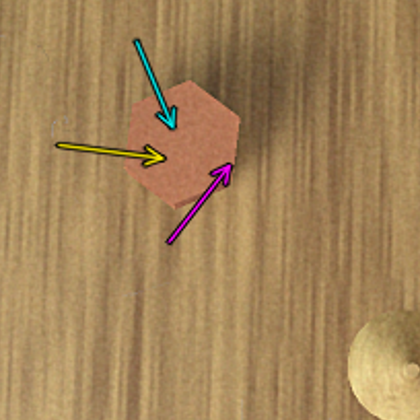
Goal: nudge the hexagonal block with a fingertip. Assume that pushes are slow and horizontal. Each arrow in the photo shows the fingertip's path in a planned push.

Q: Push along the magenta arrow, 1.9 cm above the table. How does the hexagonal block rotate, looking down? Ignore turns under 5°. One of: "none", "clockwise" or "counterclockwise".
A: counterclockwise
